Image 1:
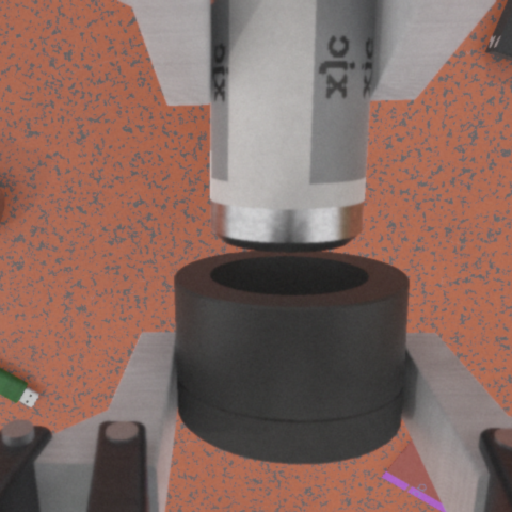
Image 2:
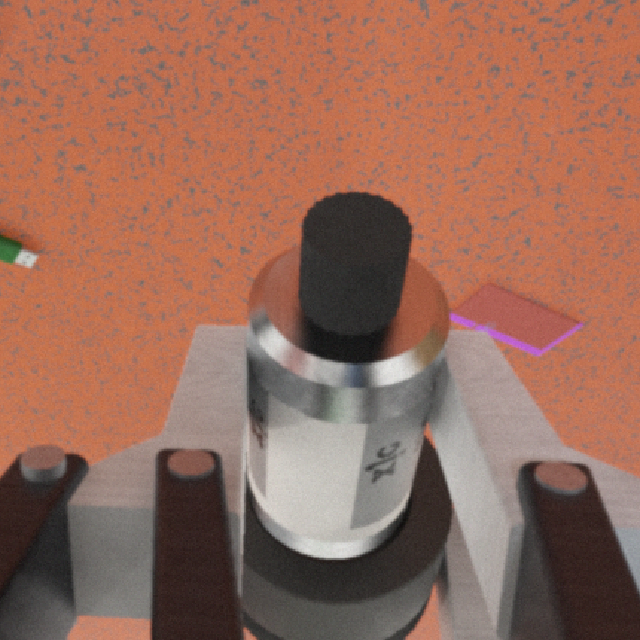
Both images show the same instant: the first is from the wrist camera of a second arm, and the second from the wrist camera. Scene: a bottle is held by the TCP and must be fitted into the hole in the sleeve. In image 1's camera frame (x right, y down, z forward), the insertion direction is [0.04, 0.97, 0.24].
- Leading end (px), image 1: (284, 238)
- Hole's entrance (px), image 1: (287, 273)
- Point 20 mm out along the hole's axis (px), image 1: (288, 163)
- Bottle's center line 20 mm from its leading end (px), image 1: (287, 120)
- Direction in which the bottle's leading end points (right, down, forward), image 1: [0.02, 0.97, 0.24]
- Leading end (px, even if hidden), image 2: (325, 490)
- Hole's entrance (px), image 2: (328, 486)
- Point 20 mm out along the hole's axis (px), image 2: (334, 420)
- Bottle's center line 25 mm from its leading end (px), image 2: (336, 401)
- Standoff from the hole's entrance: 8 mm
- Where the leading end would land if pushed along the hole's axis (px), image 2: (323, 513)
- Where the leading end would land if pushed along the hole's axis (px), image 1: (284, 281)
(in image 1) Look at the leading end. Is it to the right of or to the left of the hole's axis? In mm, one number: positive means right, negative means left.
-1
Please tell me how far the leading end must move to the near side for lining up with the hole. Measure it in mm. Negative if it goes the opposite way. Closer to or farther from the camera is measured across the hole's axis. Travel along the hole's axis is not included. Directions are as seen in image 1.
-5
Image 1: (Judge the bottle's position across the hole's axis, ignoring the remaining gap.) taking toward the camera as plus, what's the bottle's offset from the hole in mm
+5 mm
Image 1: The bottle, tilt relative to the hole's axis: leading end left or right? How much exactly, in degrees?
1.0 deg left
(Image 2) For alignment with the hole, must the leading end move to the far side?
Yes
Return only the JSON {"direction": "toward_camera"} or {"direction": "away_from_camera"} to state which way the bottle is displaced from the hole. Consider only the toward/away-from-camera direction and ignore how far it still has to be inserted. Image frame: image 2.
{"direction": "toward_camera"}
